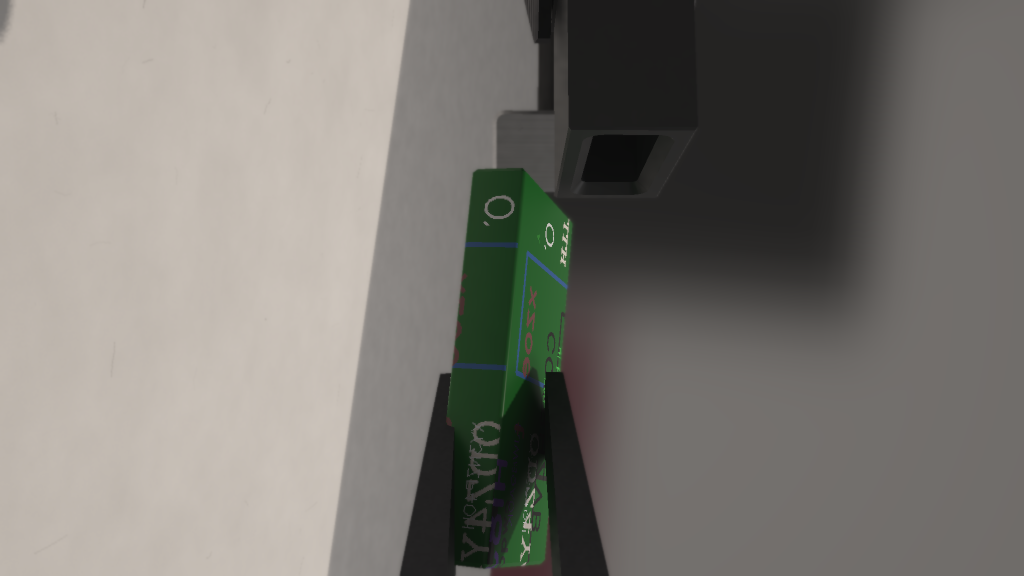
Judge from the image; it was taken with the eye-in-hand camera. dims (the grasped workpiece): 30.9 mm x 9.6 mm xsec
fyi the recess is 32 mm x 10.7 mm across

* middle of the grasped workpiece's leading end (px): (526, 196)
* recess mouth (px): (618, 167)
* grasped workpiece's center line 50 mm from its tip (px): (499, 476)
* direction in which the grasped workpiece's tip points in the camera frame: [0.09, -0.97, 0.22]
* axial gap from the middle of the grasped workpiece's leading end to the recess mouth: 3.0 mm
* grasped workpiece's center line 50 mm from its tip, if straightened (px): (526, 477)
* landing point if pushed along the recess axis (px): (526, 180)

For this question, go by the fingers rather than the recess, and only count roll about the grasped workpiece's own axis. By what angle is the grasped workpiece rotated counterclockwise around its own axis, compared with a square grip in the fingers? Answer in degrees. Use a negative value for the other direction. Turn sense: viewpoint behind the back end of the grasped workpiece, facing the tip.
+19

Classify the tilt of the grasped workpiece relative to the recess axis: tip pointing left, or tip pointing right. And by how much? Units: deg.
right, 5°

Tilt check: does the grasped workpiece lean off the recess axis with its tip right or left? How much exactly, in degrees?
right, 5°

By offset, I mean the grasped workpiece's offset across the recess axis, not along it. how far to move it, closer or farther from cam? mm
closer, 6.8 mm

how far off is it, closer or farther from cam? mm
farther, 6.8 mm

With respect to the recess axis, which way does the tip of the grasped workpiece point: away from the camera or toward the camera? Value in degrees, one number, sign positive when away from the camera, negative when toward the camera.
+3

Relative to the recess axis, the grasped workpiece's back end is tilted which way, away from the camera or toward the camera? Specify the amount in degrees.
toward, 3°

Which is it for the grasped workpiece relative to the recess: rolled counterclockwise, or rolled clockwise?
counterclockwise
